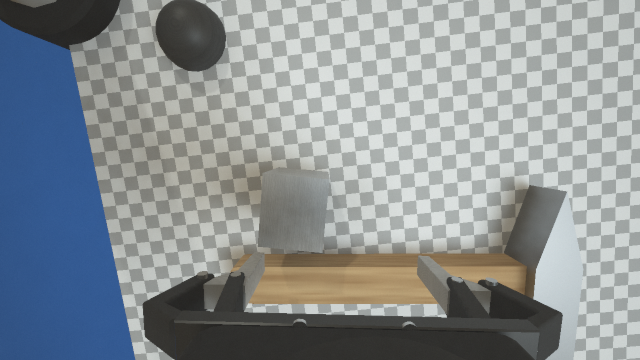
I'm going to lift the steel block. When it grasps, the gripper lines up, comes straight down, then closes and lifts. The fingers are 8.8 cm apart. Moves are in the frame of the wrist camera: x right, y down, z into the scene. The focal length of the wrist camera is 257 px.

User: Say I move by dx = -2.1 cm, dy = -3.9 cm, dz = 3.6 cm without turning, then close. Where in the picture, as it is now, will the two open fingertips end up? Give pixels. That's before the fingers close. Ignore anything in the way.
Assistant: (246, 191) and (369, 193)

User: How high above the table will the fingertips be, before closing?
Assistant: 1.6 cm

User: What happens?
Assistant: It's held firmly, and lifts cleanly.

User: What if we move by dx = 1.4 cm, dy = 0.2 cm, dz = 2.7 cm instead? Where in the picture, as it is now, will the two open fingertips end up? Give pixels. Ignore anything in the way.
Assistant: (294, 252) and (423, 255)

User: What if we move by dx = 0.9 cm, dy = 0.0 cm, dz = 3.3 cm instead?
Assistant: (287, 247) and (412, 249)
